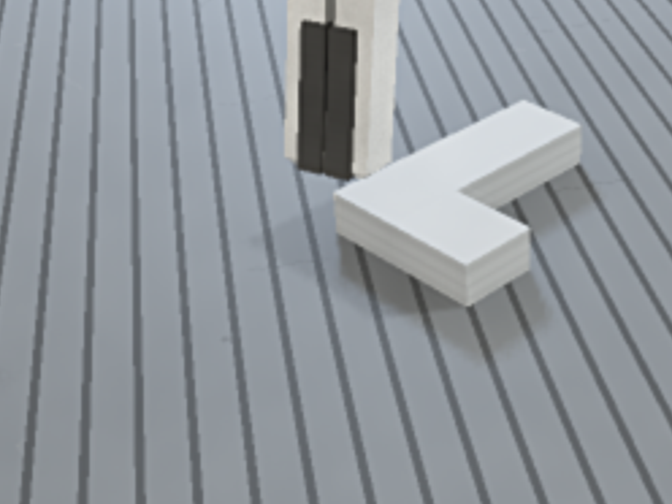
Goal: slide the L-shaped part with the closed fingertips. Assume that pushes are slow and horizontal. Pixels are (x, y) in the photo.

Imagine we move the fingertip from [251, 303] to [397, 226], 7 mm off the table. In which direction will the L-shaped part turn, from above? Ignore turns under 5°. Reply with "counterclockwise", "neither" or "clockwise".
neither
